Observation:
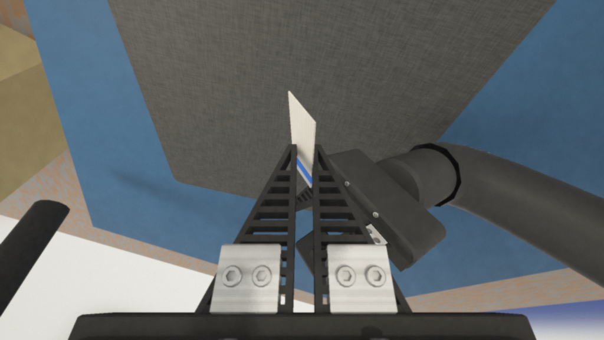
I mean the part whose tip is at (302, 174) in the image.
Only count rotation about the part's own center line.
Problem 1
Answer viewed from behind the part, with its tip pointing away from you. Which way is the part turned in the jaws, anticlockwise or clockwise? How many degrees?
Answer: Anticlockwise, 32°
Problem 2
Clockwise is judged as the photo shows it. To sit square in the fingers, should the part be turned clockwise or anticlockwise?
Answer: Clockwise
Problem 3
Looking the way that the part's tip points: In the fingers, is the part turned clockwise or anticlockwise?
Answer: Anticlockwise
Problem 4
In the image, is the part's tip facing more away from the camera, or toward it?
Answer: Away
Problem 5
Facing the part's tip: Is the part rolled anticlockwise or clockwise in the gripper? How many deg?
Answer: Clockwise, 32°
